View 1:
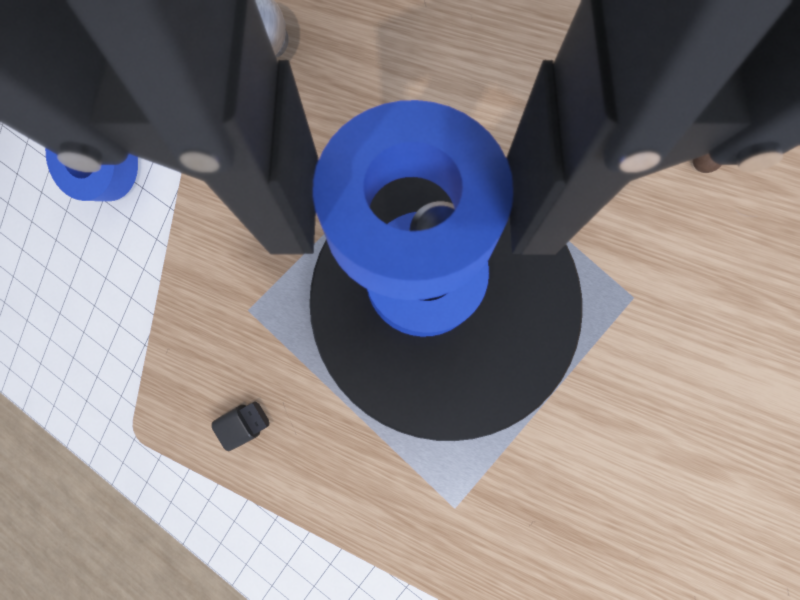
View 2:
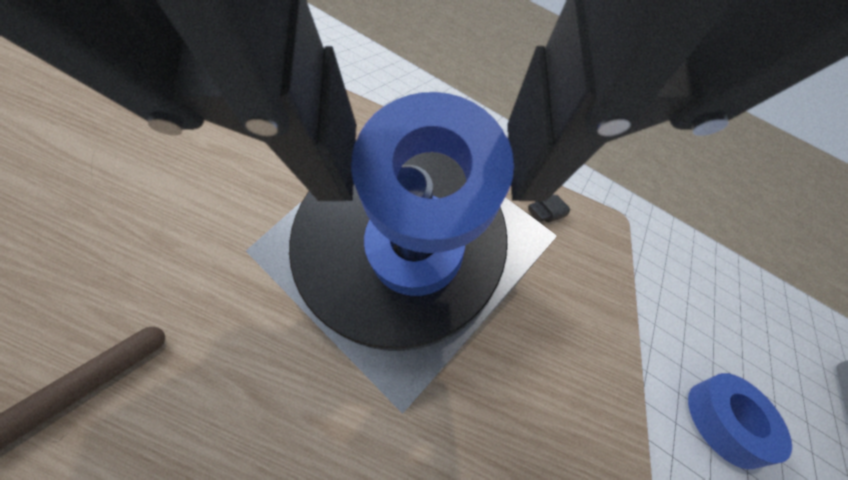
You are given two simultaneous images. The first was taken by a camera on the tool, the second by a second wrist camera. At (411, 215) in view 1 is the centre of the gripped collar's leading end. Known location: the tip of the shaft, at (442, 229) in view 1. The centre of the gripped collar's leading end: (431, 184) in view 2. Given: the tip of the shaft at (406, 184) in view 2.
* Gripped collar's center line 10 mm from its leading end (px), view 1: (412, 195)
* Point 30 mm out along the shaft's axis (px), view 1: (461, 178)
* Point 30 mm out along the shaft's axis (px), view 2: (396, 118)
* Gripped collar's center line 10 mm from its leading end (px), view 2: (432, 168)
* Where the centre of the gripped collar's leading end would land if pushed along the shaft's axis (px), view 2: (431, 190)
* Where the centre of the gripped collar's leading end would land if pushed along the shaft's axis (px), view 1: (410, 220)
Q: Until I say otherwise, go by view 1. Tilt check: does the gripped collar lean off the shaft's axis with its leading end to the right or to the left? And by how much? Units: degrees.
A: Right, 3 deg
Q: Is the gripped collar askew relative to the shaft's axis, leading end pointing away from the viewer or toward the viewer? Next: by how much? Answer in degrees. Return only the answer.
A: Toward, 5 deg
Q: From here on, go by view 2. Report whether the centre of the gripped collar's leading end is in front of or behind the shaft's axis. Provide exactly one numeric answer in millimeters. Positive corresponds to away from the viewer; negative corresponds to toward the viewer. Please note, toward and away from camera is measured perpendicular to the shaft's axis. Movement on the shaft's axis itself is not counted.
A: -3
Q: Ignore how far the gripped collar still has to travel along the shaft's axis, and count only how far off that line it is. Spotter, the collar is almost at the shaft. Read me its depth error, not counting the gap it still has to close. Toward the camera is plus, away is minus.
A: +3 mm
